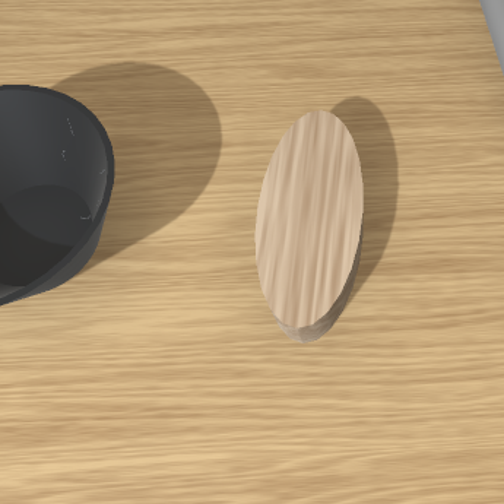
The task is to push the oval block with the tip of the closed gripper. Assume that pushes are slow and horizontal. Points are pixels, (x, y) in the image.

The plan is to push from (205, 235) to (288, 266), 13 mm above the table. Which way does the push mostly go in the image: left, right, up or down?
right

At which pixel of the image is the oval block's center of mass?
(312, 221)

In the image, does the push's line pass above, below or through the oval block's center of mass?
Below it

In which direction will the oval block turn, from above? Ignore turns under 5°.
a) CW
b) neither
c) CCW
c
